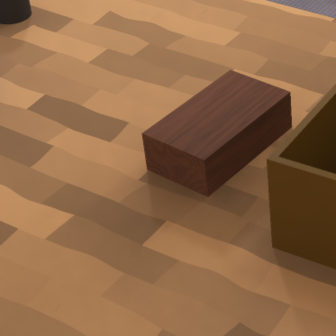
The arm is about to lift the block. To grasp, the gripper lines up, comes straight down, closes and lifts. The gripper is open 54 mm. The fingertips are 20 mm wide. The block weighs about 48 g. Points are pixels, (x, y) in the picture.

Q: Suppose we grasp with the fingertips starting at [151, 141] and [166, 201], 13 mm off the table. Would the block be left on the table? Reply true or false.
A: true
